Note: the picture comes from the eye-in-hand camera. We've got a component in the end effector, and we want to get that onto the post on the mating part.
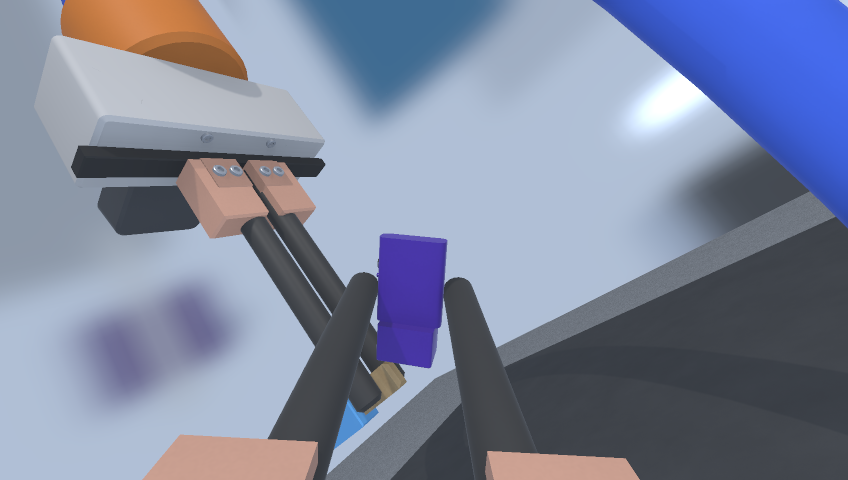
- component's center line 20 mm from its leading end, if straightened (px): (440, 326)

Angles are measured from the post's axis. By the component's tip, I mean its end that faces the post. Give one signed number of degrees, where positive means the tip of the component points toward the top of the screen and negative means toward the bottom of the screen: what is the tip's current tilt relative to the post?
-41

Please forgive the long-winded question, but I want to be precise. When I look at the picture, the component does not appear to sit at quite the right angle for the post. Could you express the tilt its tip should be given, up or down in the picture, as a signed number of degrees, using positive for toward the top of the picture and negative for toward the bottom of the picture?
+41°
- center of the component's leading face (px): (407, 354)
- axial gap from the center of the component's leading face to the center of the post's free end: 8.2 mm

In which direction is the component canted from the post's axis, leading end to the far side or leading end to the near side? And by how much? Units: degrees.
2° to the far side

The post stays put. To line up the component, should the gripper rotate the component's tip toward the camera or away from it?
Rotate the tip 2° toward the camera.

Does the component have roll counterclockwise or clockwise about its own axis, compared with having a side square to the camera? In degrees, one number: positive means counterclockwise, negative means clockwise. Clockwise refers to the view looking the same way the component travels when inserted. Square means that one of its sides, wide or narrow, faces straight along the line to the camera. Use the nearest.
-11

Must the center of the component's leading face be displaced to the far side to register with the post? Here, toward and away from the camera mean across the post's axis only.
no
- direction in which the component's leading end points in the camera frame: [-0.05, 0.98, 0.20]

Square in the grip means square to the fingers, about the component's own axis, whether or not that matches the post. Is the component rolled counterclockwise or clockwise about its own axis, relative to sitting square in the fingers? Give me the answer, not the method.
clockwise
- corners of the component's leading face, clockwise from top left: (386, 341), (437, 348), (430, 369), (375, 360)

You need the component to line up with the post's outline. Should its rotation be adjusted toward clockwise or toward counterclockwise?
It should be adjusted toward clockwise.

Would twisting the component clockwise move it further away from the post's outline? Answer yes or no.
No
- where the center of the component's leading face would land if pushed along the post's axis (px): (394, 364)
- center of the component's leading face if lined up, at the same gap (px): (409, 360)
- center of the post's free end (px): (396, 371)
